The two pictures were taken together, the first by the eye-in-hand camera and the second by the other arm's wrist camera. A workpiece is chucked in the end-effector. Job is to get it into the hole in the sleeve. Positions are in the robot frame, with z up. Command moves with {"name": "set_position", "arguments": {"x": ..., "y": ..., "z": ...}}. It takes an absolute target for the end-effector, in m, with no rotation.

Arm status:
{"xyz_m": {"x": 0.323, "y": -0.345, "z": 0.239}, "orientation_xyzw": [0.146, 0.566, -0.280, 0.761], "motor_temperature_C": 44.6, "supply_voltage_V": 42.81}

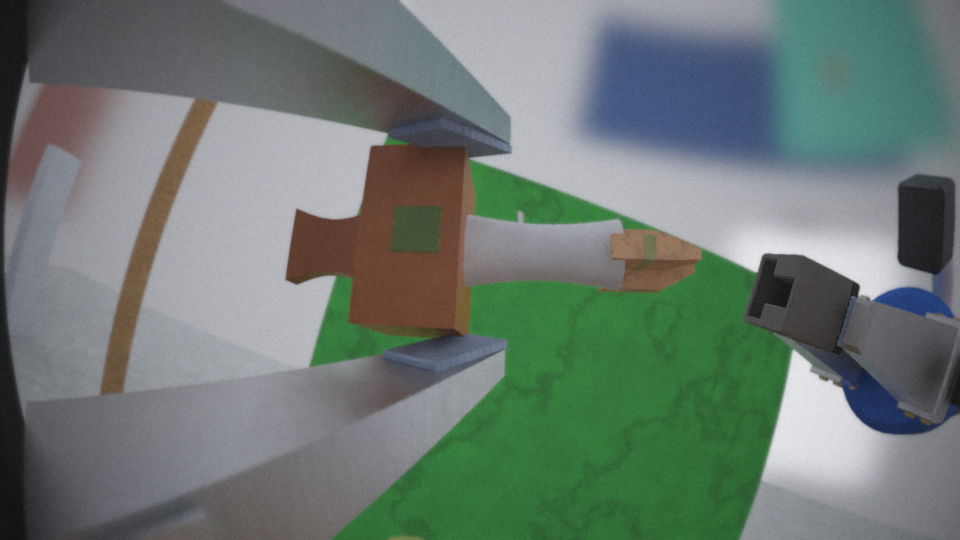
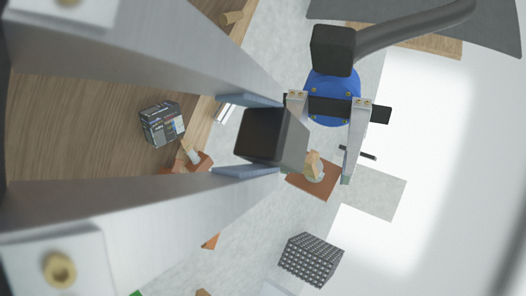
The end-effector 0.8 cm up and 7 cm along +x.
{"name": "set_position", "arguments": {"x": 0.393, "y": -0.345, "z": 0.247}}
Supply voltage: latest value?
42.81 V
